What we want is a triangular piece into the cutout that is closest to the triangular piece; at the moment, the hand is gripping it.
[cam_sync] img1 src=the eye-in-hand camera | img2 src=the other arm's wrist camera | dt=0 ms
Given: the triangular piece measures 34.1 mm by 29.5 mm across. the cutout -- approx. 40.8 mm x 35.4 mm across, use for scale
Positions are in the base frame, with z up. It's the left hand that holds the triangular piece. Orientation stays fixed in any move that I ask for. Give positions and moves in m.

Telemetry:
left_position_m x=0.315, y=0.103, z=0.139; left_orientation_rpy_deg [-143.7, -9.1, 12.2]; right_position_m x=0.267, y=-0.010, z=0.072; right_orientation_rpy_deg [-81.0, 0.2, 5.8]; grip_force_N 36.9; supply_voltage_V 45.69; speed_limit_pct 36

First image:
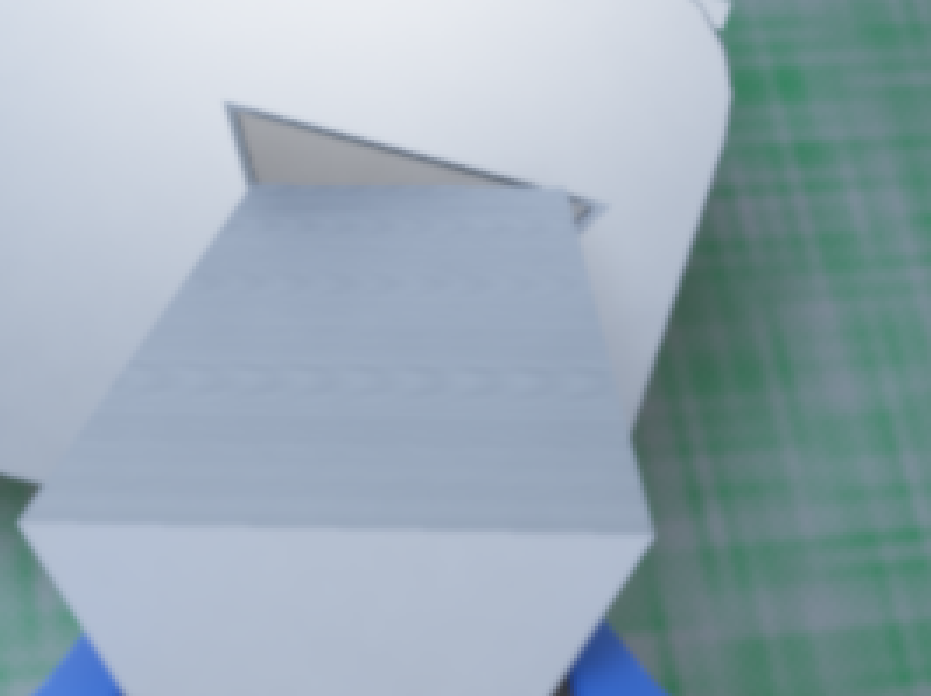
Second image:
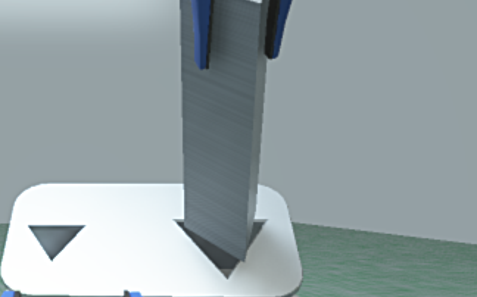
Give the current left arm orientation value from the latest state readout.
[-143.7, -9.1, 12.2]
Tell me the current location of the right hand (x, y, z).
x=0.267, y=-0.010, z=0.072
